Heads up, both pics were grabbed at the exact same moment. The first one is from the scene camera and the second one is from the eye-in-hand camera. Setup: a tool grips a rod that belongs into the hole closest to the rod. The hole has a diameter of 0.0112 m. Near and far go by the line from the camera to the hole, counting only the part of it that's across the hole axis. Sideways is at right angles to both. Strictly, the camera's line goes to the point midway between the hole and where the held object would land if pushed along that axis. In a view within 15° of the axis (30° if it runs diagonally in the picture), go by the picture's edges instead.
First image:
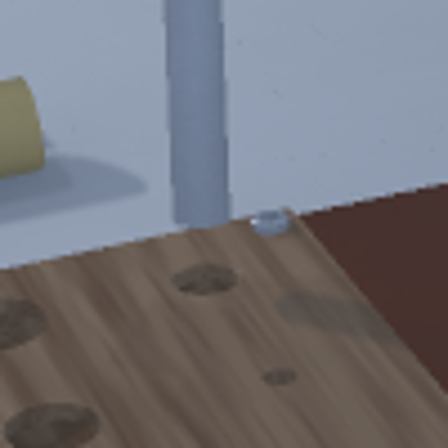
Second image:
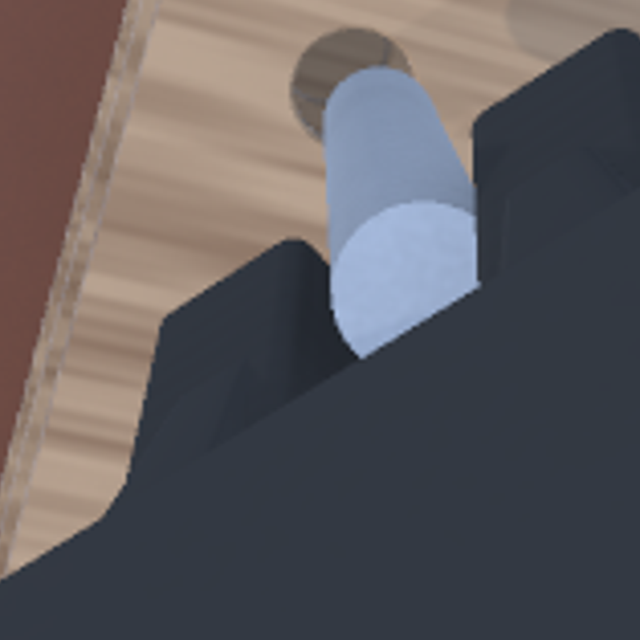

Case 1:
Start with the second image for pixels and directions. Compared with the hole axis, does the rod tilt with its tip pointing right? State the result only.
yes
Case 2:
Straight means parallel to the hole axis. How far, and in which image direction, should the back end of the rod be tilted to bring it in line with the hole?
2° to the right
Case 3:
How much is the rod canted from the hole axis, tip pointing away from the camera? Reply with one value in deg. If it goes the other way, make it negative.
11
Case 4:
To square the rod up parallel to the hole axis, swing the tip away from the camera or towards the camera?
towards
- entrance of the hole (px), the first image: [206, 278]
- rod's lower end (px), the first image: [201, 220]
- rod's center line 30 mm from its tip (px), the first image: [194, 44]
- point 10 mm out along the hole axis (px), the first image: [200, 224]
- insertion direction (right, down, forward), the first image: [0.12, 0.94, 0.31]
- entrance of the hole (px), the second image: [355, 89]
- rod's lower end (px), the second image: [379, 123]
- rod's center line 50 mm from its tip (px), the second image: [405, 224]
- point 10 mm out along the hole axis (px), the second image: [371, 118]
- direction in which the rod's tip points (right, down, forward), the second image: [-0.06, -0.20, 0.98]
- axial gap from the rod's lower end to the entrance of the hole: 11.1 mm
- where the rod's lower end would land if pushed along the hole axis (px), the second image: [360, 90]
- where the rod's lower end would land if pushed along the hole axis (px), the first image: [207, 279]
